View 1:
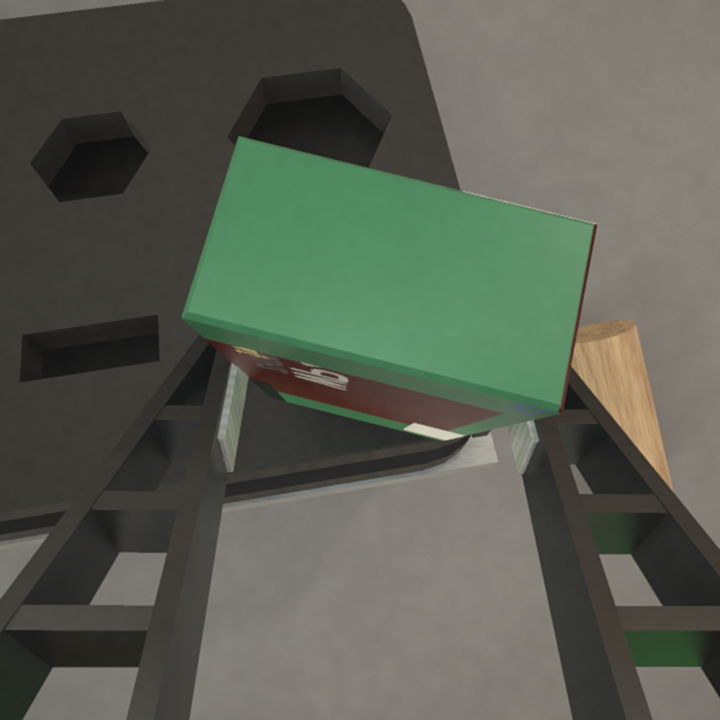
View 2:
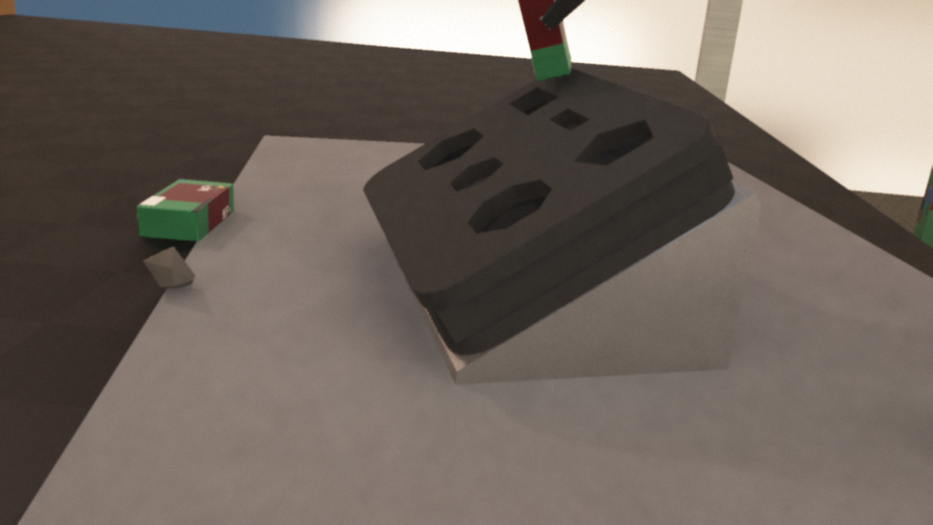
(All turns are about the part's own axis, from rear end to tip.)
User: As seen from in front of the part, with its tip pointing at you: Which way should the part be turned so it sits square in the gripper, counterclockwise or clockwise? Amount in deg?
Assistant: 13.6 degrees clockwise
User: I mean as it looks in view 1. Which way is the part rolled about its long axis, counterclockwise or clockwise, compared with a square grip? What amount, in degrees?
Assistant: 13.6 degrees clockwise
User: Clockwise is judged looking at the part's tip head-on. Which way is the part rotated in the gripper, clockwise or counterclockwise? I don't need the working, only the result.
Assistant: counterclockwise
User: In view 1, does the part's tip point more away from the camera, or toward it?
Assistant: away
